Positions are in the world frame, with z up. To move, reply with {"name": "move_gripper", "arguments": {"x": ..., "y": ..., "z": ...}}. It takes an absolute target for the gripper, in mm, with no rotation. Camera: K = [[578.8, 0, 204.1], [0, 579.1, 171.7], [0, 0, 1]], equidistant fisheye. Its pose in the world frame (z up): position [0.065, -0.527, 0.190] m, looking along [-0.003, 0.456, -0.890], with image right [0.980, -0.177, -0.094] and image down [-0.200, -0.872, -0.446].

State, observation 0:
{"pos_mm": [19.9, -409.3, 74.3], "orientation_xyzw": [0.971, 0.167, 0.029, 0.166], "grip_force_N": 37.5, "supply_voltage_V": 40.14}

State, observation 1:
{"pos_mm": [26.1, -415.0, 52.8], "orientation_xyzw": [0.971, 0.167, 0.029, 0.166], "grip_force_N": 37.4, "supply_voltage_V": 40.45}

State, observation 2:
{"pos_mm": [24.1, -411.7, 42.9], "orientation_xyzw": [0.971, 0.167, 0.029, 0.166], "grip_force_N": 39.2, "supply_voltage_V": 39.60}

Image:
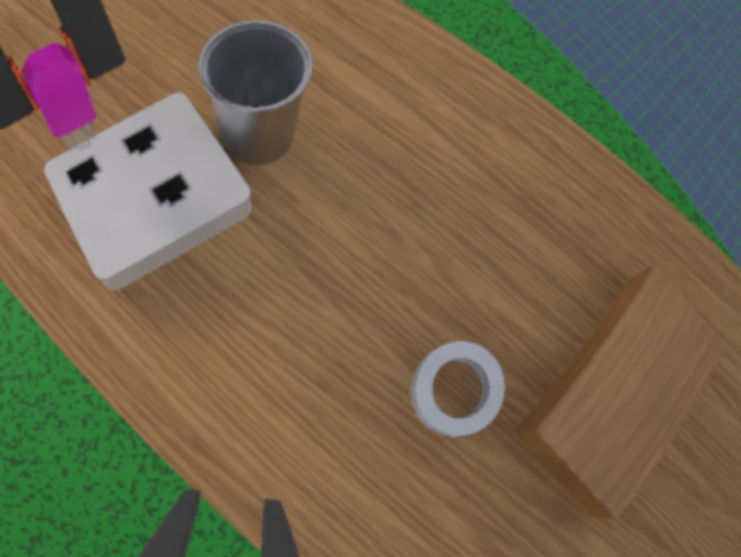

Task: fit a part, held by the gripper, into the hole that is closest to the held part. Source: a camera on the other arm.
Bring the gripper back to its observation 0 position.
{"name": "move_gripper", "arguments": {"x": 19.9, "y": -409.3, "z": 74.3}}

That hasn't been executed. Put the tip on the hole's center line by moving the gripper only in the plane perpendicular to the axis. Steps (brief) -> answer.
Now at [24.1, -411.7, 42.9]
Move by [-4.7, -3.0, 0.0]
x: 24.1 - 4.7 = 19.4
y: -411.7 - 3.0 = -414.7
z: 42.9 + 0.0 = 42.9
=> {"name": "move_gripper", "arguments": {"x": 19.4, "y": -414.7, "z": 42.9}}

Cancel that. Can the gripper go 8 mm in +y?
{"name": "move_gripper", "arguments": {"x": 24.1, "y": -403.7, "z": 42.9}}
